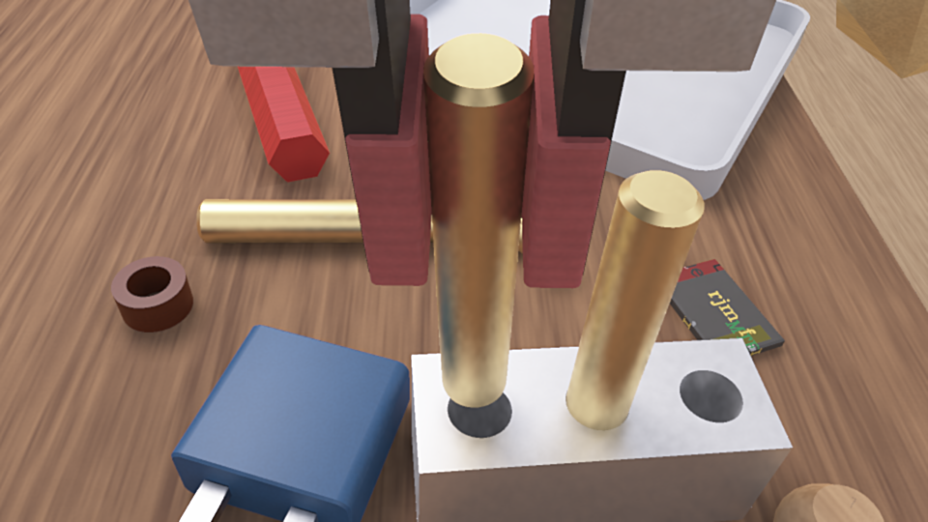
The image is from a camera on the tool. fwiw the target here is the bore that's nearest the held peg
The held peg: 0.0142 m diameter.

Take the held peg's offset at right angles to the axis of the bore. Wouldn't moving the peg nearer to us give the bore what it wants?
Yes
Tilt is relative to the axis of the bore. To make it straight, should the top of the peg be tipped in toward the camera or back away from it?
It should be tipped 8 degrees back away from the camera.
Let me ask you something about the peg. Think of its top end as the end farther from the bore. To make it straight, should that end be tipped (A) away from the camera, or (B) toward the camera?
A
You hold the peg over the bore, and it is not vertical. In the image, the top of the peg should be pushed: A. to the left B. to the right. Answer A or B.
B
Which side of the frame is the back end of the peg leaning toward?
Left
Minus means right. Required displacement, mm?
-2 mm
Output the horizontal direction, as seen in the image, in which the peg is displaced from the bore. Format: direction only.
left
